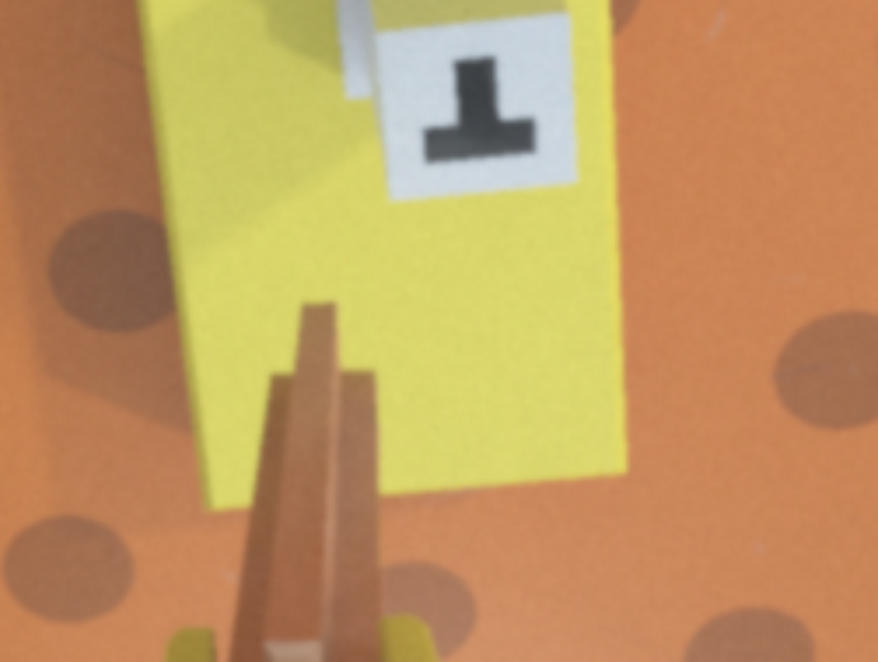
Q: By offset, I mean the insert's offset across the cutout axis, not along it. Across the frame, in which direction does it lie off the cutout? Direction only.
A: left

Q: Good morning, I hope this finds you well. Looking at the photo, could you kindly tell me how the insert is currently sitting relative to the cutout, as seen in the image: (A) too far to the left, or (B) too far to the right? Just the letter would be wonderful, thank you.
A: A

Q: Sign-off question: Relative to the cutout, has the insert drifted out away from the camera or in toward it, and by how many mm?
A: Out away from the camera, 15.7 mm

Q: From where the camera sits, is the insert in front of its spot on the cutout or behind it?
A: behind

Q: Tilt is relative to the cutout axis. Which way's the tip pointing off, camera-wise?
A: Away from the camera.
